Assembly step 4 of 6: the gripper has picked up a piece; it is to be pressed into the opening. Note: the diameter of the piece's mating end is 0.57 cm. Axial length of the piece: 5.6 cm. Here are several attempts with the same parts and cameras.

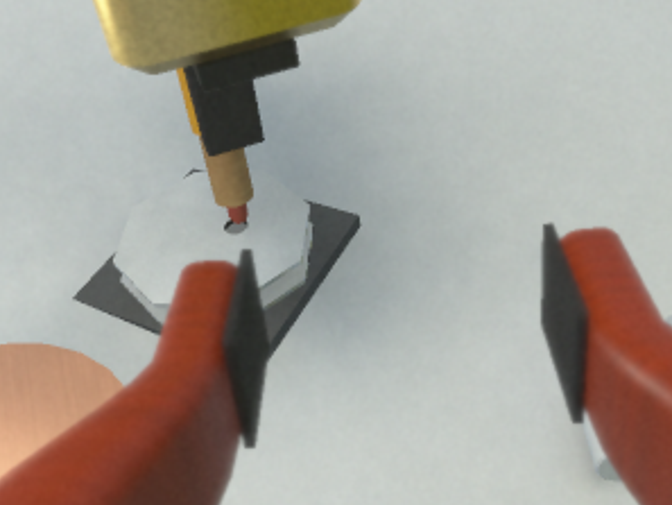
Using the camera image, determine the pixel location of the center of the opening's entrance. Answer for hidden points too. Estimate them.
[236, 226]
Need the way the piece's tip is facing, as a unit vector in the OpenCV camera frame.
[0.11, 0.80, 0.59]

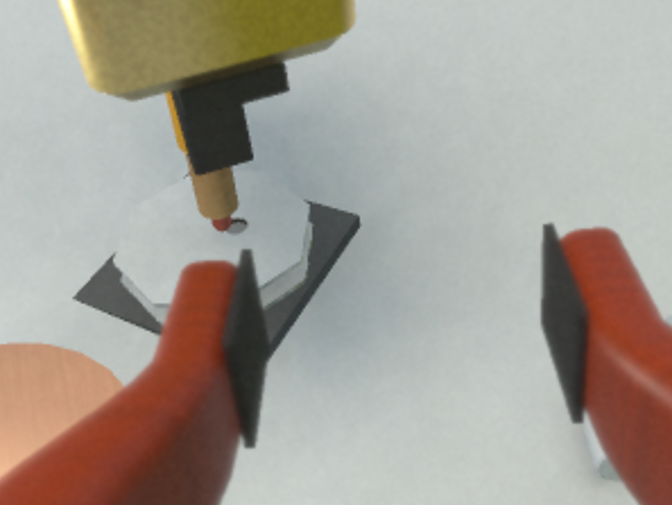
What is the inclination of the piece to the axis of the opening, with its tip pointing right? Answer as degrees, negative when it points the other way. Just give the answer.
-2.5
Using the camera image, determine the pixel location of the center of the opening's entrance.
[236, 226]
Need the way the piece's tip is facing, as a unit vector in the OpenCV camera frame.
[0.04, 0.71, 0.71]

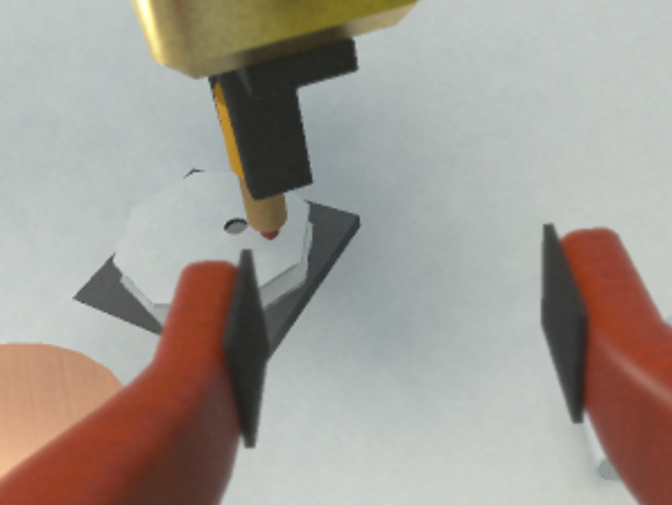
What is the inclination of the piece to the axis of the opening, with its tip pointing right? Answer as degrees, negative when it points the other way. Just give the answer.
-1.1
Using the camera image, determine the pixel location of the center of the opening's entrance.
[236, 226]
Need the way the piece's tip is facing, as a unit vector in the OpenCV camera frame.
[0.02, 0.59, 0.80]

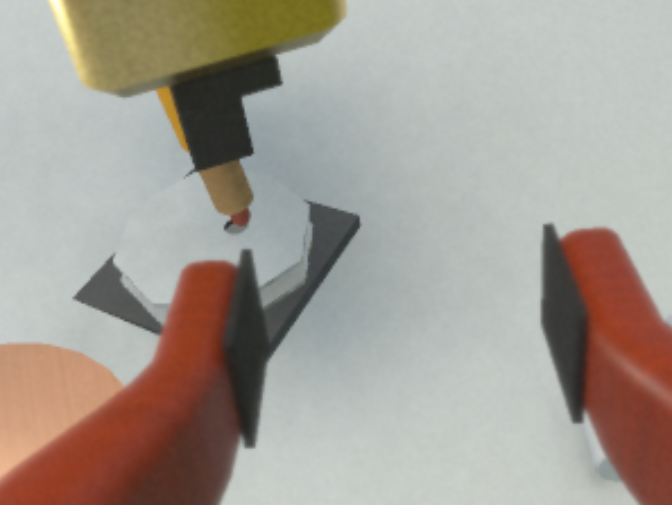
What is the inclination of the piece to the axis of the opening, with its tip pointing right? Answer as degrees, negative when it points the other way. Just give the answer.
7.0
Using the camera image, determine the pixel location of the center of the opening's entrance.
[236, 226]
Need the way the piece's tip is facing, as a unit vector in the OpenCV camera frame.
[0.21, 0.68, 0.70]

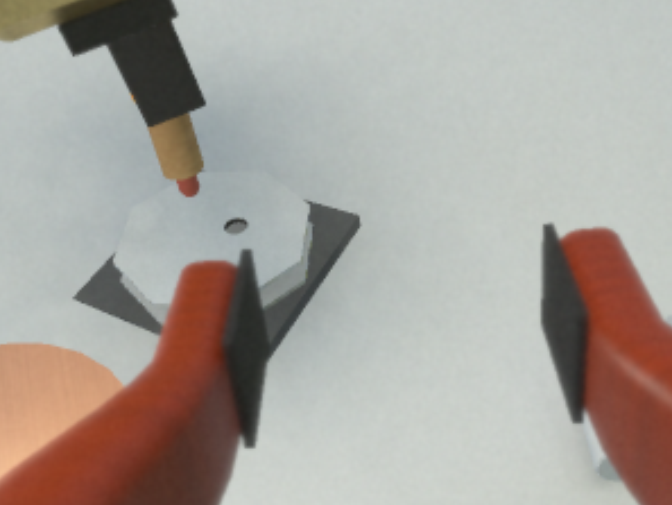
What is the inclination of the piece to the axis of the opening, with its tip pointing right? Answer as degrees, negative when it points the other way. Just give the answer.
0.9
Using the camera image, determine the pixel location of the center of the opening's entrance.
[236, 226]
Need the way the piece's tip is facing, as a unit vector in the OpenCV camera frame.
[0.13, 0.78, 0.62]
